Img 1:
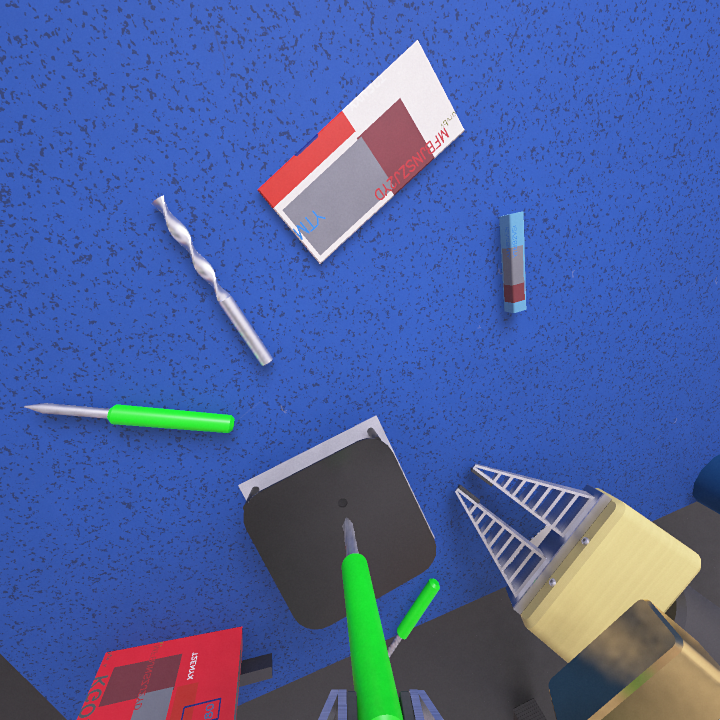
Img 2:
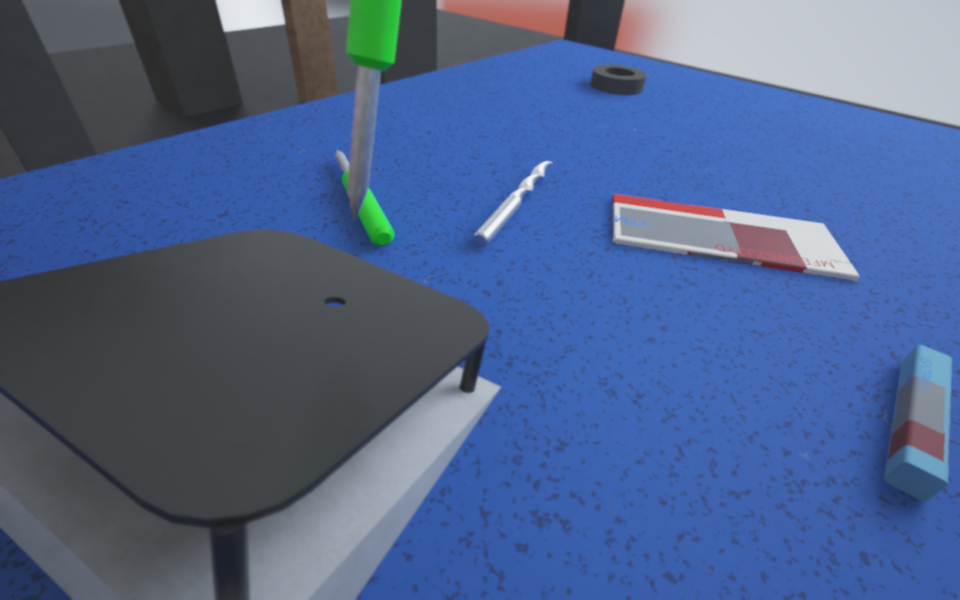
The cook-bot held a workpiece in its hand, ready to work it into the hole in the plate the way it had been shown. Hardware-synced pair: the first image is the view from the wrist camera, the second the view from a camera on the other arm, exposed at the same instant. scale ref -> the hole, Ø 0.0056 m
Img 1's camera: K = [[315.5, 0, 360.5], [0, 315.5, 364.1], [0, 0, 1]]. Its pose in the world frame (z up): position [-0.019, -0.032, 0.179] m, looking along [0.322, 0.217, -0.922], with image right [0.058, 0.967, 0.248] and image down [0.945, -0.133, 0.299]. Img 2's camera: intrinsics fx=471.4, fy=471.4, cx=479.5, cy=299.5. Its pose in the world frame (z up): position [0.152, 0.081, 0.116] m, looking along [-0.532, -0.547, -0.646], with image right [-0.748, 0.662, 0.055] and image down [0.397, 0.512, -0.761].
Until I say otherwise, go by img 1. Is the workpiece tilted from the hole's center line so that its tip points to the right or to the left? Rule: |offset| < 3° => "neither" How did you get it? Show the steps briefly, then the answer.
Tip at (346, 517)
50 mm back along its center line: (358, 591)
If it were straight, that would be at (359, 593)
The difference has a component of 0.0 px to the right
At about 2.91 px/mm, that's 0.0 / 2.91 = 0.0 mm
Its rear end leans asin(0.0 / 50) = 0° that way
Answer: neither
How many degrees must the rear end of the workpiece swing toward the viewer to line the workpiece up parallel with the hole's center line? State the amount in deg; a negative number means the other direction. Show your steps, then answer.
Tip at (346, 517)
50 mm back along its center line: (358, 591)
If it were straight, that would be at (359, 593)
The difference has a component of 2.2 px toward the viewer
At about 2.74 px/mm, that's 2.2 / 2.74 = 0.8 mm
Its rear end leans asin(0.8 / 50) = 1° that way, so its tip points away from the viewer
Answer: -1
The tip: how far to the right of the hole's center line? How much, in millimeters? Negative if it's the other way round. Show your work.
Tip at (346, 517), hole at (342, 502)
Gap along the axis ≈ 23.0 mm
Pushed straight in, it lands at (343, 496)
Its miss has a component of 1.3 px to the right
Scale that way ≈ 1.75 px/mm
Offset = 1.3 / 1.75 = 0.7 mm
Answer: +0.7
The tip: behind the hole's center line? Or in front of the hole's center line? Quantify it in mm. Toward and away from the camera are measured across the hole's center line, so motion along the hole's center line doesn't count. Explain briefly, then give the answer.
Img 1: tip at (346, 517), hole at (342, 502)
Img 2: tip at (354, 219), hole at (335, 301)
Let g be the gap along the axis, d the offset away from img 1's camera, and s the offset to the right in img 1
s ≈ 0.8 mm
In img 1 it looks 7.2 mm out along the axis: 0.45 g + 0.89 d = 7.2
In img 2 it looks 20.9 mm out along the axis: 0.88 g - 0.25 d - 0.4 s = 20.9
Solving: g = 23.1 mm, d = -3.6 mm
Answer: in front, 3.6 mm
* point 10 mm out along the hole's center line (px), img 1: (344, 511)
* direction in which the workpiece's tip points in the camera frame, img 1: [-0.13, -0.03, 0.99]
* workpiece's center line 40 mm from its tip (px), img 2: (372, 40)
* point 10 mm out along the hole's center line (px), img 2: (337, 267)
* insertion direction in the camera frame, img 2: [-0.19, 0.88, 0.43]
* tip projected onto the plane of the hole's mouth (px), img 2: (348, 300)
